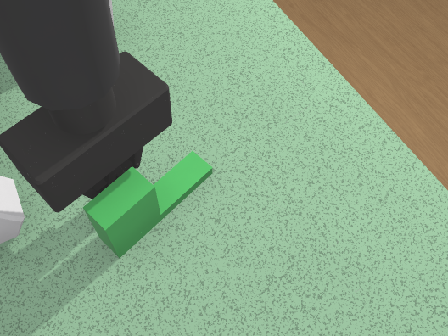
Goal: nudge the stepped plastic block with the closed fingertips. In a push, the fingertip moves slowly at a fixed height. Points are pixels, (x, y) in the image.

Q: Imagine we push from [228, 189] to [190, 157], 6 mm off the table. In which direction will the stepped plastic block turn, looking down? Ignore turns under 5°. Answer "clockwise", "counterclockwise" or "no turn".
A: counterclockwise
